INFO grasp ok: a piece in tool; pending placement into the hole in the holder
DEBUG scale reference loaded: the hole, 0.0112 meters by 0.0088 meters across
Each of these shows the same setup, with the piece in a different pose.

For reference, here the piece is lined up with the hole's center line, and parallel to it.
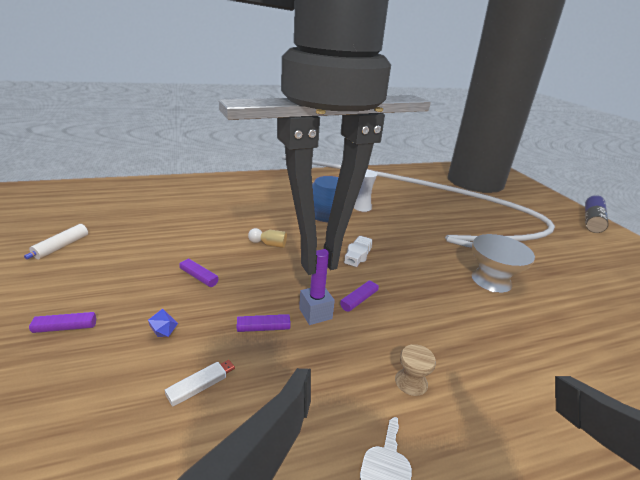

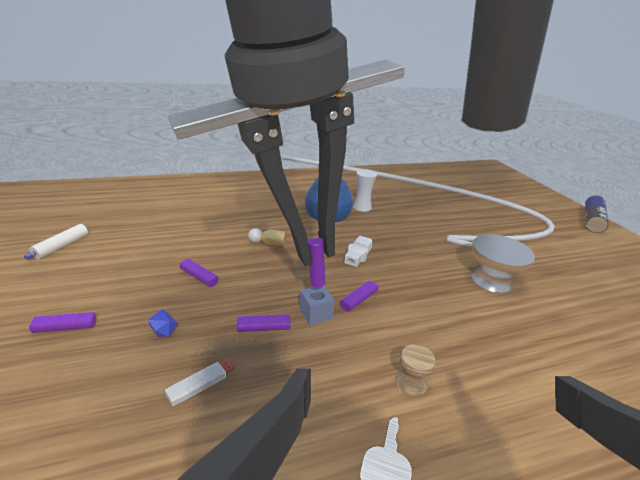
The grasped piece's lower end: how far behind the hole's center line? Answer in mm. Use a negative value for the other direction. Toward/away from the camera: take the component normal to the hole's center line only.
0.0
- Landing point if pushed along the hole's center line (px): (317, 295)

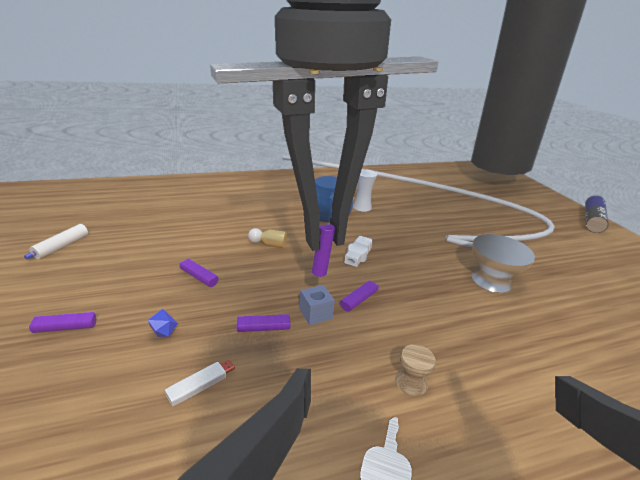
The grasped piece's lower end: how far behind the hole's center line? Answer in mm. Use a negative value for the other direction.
-0.1
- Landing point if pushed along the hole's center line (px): (317, 295)

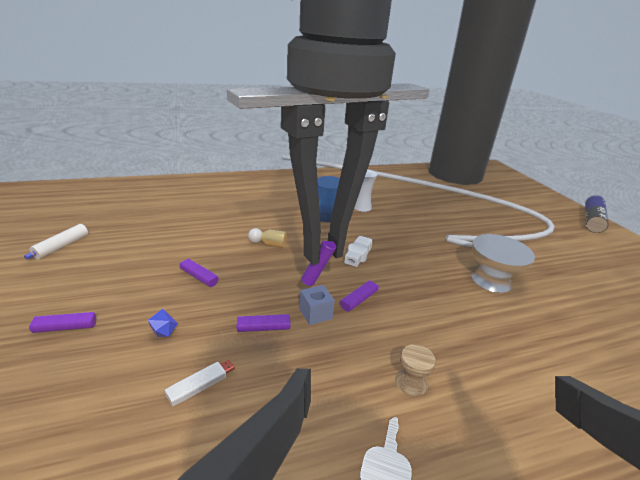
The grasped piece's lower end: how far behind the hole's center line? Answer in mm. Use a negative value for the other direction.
6.4
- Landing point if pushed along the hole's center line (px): (307, 288)

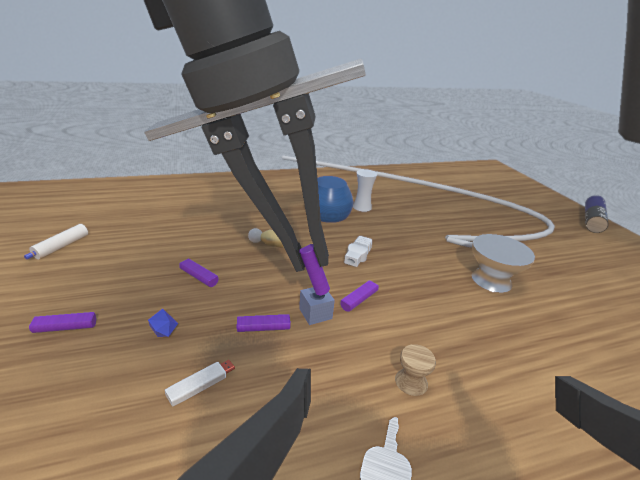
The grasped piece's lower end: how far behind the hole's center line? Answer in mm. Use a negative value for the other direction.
-7.3
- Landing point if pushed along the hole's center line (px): (321, 302)

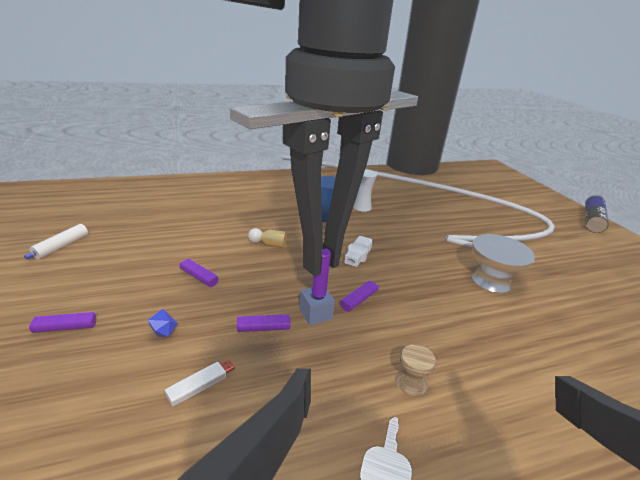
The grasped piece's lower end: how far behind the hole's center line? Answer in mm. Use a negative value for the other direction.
1.4
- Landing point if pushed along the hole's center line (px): (319, 294)

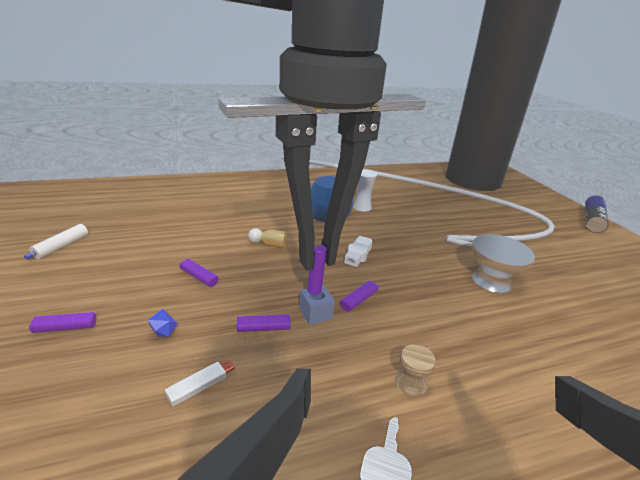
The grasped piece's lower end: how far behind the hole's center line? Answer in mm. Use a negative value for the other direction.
4.4
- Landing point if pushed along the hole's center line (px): (314, 291)

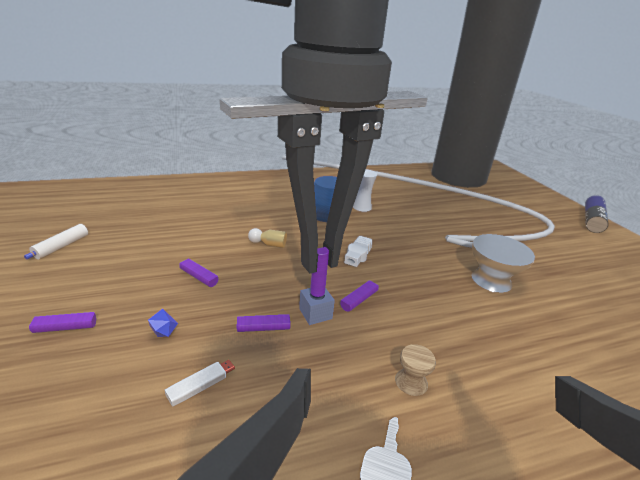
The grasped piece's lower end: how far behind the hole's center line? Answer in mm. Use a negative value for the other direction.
0.1
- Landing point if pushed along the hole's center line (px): (317, 295)
